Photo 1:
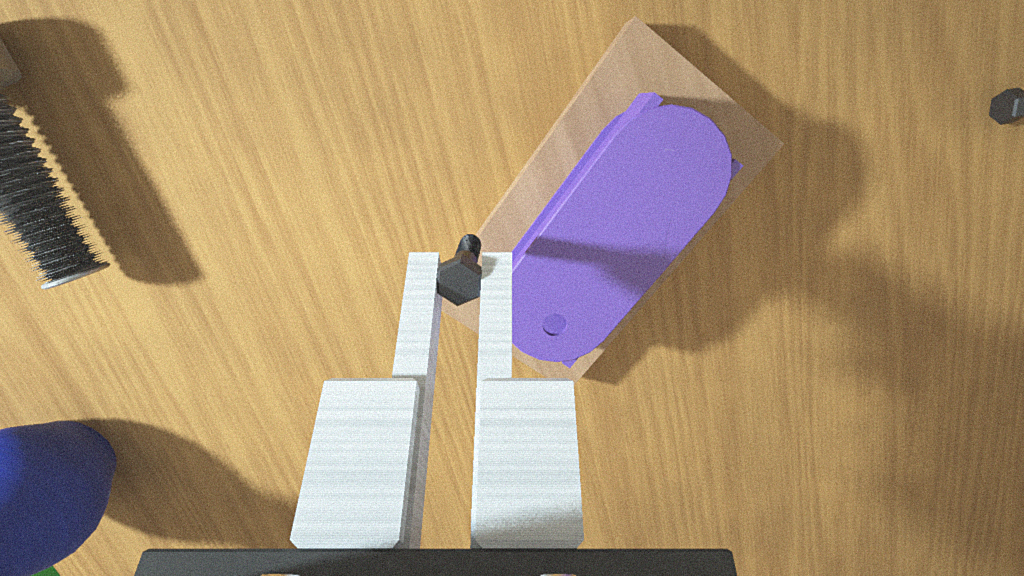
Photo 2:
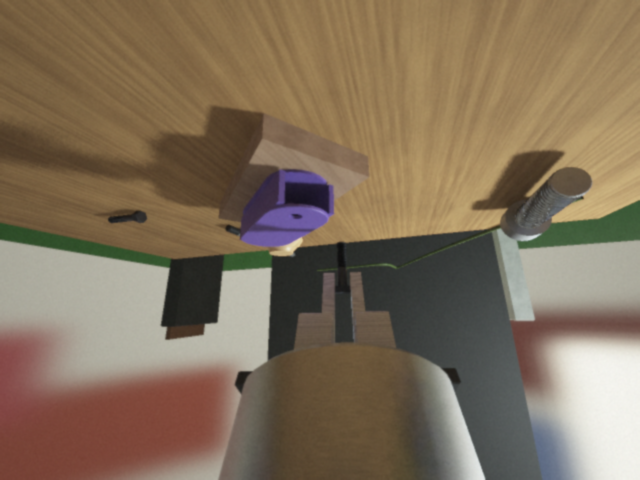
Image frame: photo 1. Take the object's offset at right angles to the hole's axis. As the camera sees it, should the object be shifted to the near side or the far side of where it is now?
the far side

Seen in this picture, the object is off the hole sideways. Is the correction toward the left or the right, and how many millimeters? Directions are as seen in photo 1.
Toward the right, 23.8 mm

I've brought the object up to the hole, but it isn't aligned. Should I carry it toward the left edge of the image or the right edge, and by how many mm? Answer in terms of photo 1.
The right edge, 23.8 mm
